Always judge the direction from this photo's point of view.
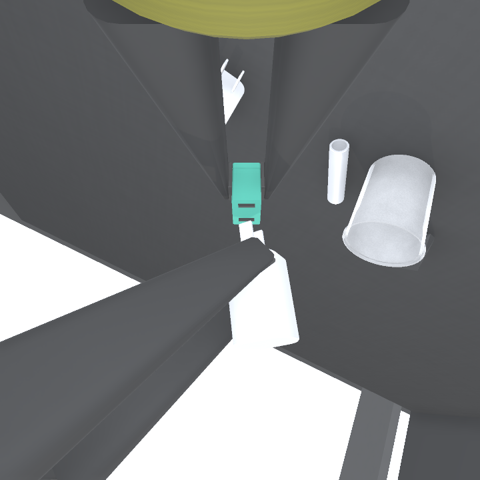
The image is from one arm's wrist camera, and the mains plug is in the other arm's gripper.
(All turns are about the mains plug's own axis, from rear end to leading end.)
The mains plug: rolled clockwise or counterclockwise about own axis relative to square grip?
Counterclockwise

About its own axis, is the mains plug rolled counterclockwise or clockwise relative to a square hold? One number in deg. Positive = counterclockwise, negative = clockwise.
28
